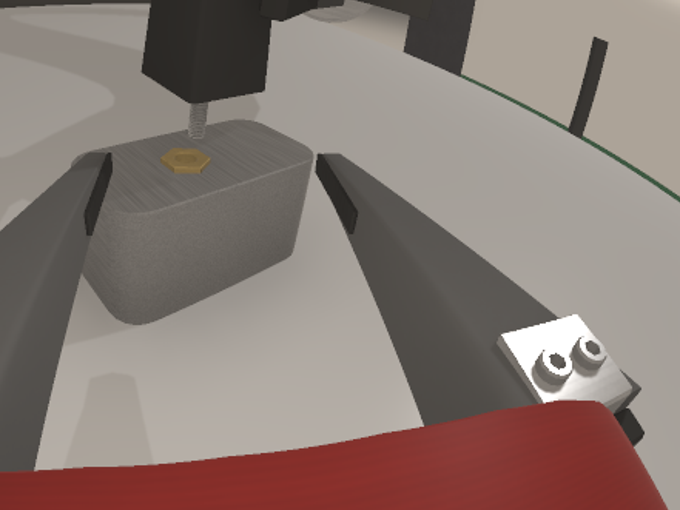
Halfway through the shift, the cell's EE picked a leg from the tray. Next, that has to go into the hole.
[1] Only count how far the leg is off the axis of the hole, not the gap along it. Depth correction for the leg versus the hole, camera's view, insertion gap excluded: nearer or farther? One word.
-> nearer

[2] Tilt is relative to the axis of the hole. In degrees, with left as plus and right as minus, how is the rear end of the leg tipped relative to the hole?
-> -2°

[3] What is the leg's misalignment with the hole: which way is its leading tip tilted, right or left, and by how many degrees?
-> Left, 2 degrees

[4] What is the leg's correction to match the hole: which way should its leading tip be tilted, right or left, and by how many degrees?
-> Right, 2 degrees

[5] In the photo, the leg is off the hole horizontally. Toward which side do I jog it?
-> The left side

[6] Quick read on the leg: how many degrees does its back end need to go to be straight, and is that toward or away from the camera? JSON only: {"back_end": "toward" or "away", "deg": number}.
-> {"back_end": "away", "deg": 4}

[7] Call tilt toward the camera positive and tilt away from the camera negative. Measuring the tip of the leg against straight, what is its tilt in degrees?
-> -4°

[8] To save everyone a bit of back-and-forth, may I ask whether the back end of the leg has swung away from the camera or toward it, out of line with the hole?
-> Toward
